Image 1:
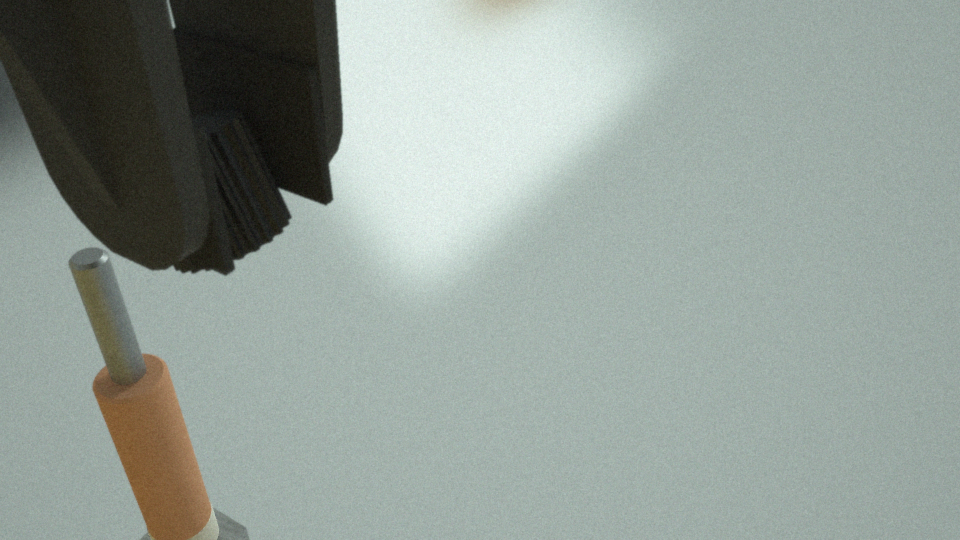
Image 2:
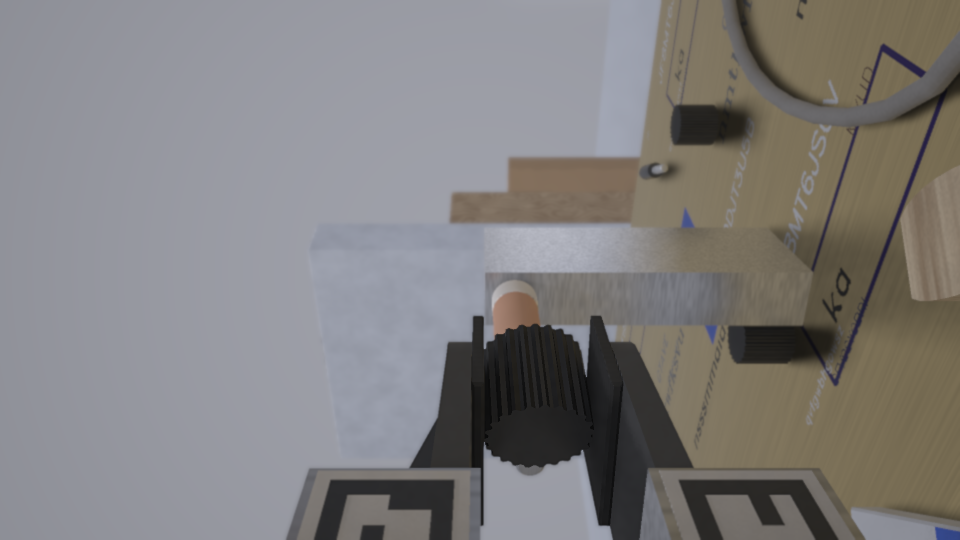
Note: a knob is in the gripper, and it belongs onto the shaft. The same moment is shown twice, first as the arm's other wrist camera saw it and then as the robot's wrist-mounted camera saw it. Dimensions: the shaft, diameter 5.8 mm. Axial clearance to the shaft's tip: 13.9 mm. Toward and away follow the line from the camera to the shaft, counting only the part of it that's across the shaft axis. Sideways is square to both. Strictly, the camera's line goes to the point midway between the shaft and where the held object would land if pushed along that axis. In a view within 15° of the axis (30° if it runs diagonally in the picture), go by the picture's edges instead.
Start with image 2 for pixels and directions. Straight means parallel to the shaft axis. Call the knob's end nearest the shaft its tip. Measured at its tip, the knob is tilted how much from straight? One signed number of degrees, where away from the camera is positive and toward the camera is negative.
-20.2°
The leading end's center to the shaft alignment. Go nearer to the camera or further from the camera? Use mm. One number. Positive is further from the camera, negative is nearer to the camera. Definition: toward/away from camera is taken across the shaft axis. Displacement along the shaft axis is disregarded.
32.6
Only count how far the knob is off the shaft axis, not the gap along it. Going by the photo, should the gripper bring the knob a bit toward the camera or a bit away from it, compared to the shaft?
A bit away from the camera, 32.6 mm.
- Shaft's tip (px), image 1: (87, 255)
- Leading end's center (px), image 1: (233, 240)
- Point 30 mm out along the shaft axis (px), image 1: (22, 72)
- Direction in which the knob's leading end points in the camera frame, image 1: [0.31, 0.84, 0.45]
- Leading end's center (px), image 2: (530, 357)
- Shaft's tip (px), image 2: (530, 466)
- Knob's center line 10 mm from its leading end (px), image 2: (536, 410)
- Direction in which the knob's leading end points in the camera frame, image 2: [-0.03, -0.70, 0.72]
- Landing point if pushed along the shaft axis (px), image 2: (525, 316)
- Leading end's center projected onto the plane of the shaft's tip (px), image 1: (251, 322)
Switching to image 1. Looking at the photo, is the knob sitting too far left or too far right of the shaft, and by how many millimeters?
Too far right, 19.0 mm
